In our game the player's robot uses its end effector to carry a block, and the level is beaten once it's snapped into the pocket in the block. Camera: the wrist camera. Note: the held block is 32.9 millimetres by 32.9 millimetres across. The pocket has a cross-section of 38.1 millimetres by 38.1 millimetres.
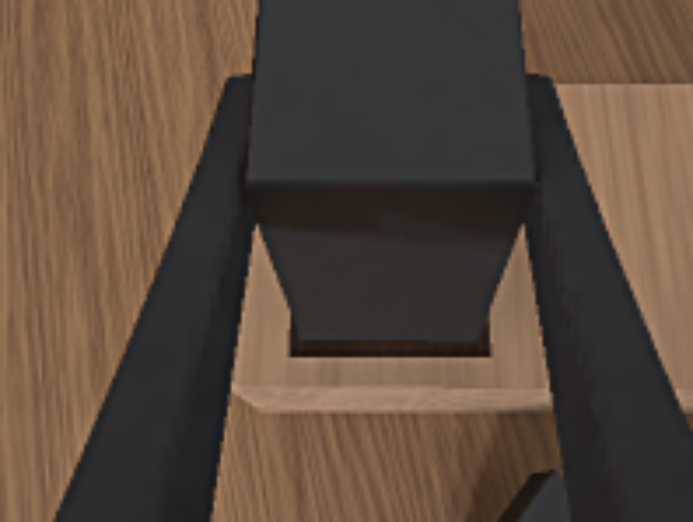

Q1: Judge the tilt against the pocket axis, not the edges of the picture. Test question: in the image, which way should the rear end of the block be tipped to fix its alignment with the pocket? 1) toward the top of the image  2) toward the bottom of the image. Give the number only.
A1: 2
